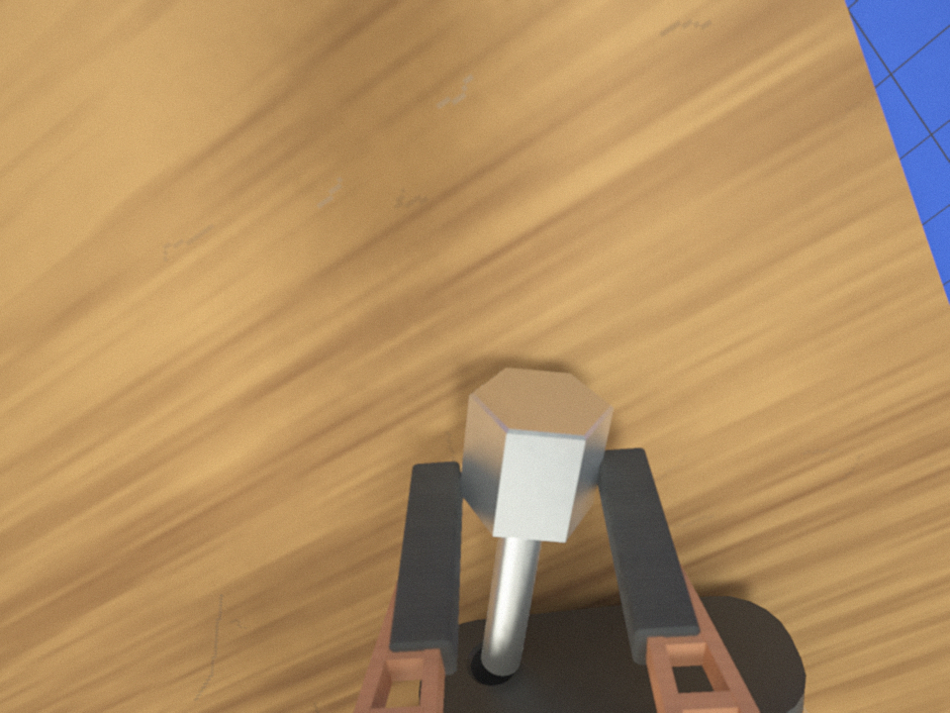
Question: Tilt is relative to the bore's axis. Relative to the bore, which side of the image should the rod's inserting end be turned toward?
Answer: Right

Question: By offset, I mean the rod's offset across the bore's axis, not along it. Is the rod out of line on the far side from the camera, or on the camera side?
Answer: On the camera side, 2 mm.

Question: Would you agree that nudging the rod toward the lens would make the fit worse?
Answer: Yes

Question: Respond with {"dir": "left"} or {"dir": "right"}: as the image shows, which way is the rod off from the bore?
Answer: {"dir": "right"}

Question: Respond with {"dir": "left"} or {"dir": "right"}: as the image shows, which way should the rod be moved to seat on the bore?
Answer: {"dir": "left"}

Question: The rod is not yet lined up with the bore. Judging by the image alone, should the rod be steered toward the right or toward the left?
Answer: Toward the left
